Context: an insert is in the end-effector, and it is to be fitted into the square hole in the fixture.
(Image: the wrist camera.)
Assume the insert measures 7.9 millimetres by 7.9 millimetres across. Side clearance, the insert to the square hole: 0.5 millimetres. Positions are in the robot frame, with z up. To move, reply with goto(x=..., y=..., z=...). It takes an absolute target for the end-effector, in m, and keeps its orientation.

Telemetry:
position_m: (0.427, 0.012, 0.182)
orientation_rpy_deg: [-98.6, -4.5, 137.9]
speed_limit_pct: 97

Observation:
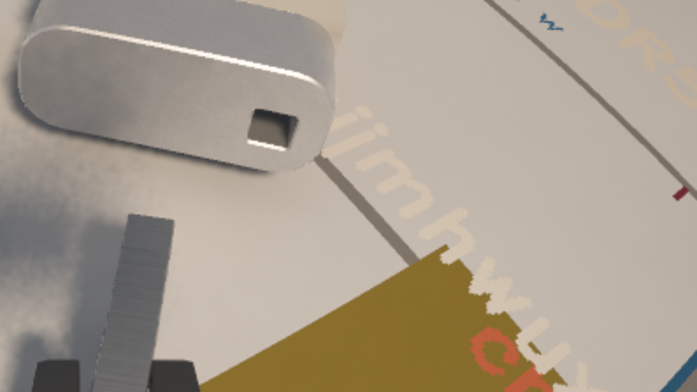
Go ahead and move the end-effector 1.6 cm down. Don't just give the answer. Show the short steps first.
Now at (0.427, 0.012, 0.182)
Move by (0.000, 0.000, -0.016)
x: 0.427 + 0.000 = 0.427
y: 0.012 + 0.000 = 0.012
z: 0.182 - 0.016 = 0.166
So: goto(x=0.427, y=0.012, z=0.166)
